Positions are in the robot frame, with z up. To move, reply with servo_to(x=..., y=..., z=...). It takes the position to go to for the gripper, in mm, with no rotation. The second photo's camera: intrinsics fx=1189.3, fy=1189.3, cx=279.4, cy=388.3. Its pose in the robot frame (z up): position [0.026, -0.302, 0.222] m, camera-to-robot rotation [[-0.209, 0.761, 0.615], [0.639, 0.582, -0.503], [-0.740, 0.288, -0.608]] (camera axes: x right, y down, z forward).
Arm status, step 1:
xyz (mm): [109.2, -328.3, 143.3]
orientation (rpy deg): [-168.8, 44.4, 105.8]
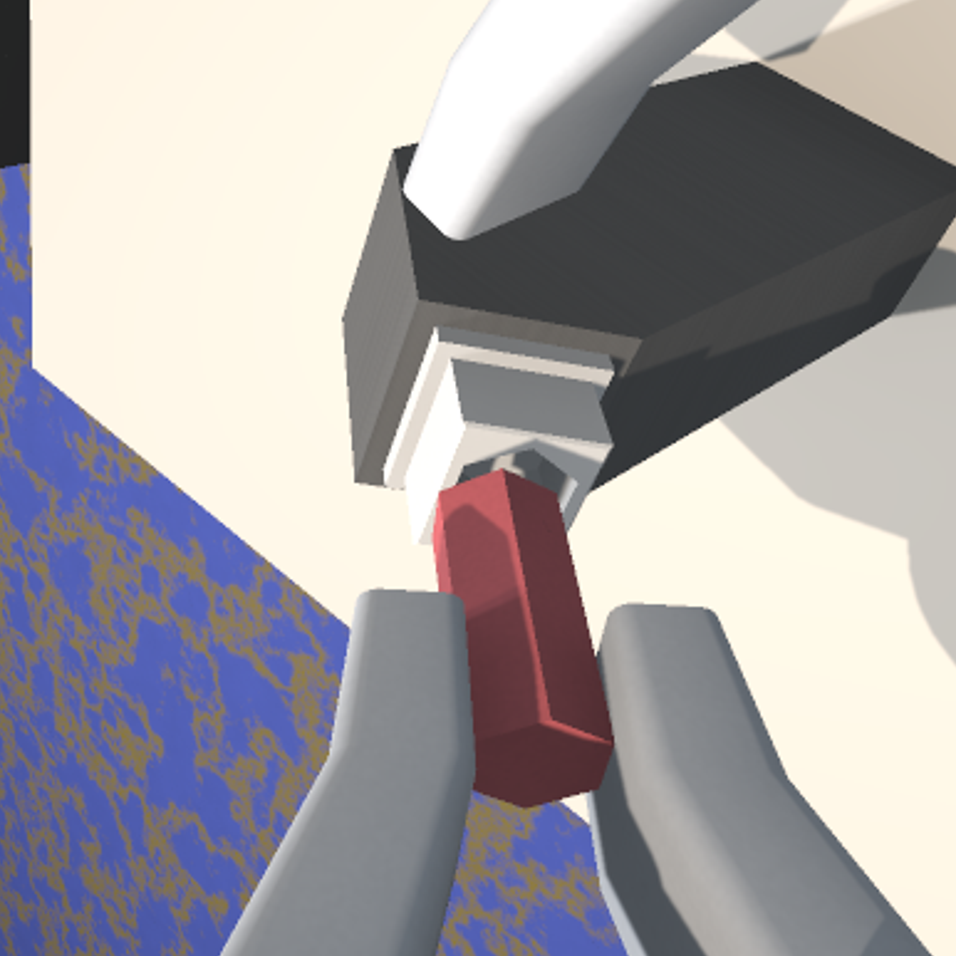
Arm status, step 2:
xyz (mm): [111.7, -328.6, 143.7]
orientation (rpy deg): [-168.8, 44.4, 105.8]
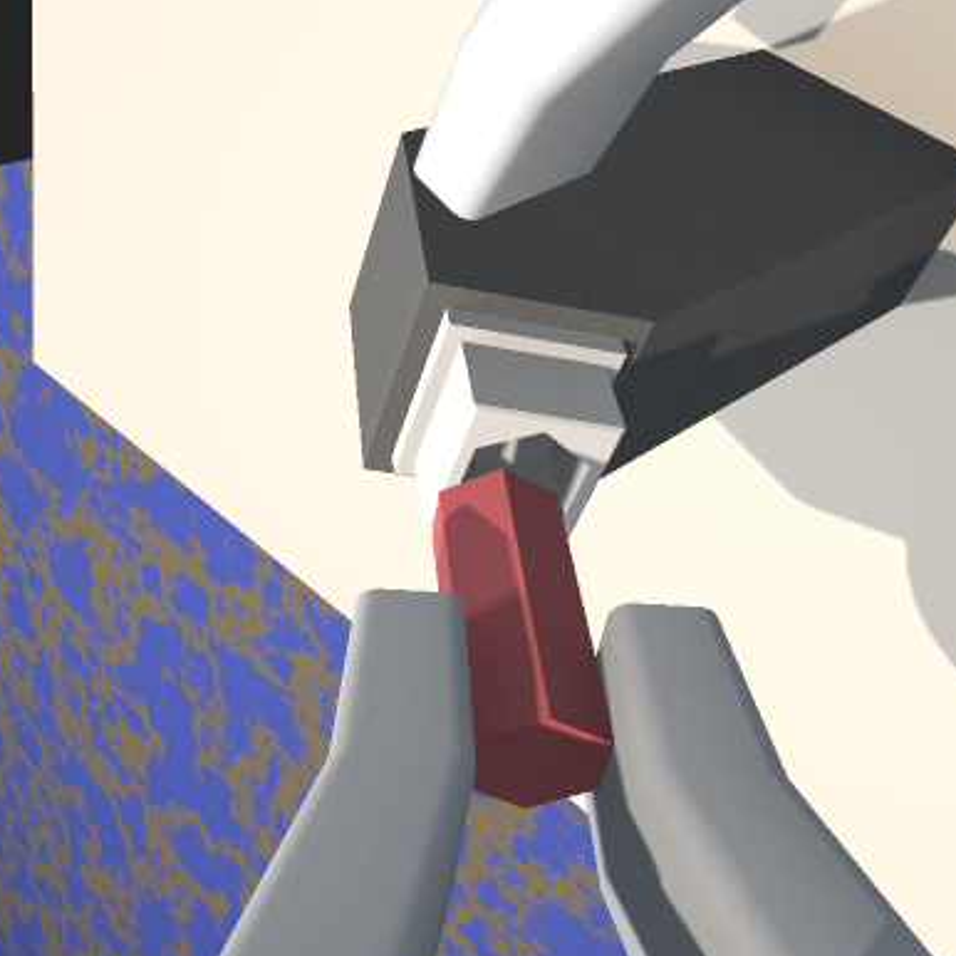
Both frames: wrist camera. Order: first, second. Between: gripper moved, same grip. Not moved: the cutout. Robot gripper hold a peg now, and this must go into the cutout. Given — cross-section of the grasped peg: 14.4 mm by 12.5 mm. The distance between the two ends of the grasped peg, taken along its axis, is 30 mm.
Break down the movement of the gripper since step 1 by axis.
[2.5, -0.3, 0.4]
